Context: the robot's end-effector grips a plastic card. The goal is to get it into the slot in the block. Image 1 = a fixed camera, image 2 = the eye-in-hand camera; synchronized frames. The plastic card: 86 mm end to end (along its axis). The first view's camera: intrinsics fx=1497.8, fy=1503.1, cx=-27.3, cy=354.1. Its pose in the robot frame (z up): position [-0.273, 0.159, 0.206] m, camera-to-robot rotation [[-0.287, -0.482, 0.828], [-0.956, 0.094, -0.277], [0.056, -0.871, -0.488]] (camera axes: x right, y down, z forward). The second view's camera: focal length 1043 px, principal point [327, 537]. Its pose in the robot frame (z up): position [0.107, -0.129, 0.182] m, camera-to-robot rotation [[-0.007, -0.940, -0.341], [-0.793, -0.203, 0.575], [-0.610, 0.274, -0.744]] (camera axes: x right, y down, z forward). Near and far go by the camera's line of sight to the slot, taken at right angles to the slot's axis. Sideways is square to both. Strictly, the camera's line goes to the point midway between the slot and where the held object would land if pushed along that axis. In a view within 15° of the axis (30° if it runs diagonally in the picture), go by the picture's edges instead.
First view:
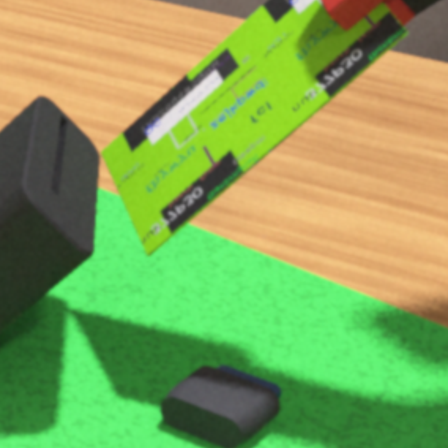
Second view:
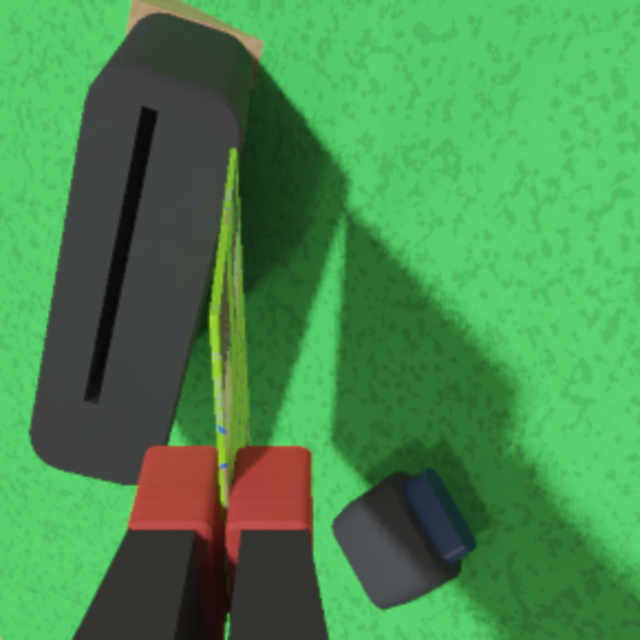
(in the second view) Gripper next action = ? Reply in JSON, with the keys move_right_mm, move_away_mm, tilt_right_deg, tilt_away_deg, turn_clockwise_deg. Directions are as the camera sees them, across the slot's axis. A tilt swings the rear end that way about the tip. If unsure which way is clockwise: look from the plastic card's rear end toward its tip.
{"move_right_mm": -22.6, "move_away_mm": 0.0, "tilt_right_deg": 0, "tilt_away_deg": 4, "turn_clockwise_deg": 17}
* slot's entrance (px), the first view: [59, 153]
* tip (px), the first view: [123, 202]
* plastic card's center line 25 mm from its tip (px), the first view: [190, 142]
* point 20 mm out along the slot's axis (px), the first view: [113, 105]
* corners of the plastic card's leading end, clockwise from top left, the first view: [101, 154], [103, 156], [147, 254], [145, 252]
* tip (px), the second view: [241, 306]
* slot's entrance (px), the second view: [118, 267]
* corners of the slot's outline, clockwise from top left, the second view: [141, 105], [158, 110], [98, 404], [83, 401]
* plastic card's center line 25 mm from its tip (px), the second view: [238, 356]
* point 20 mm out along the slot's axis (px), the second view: [101, 311]
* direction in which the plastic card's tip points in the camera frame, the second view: [-0.06, -0.51, 0.86]
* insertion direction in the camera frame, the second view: [-0.03, -0.57, 0.82]
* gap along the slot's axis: 2.9 mm
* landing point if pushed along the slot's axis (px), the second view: [241, 300]
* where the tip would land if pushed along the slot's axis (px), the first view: [115, 208]
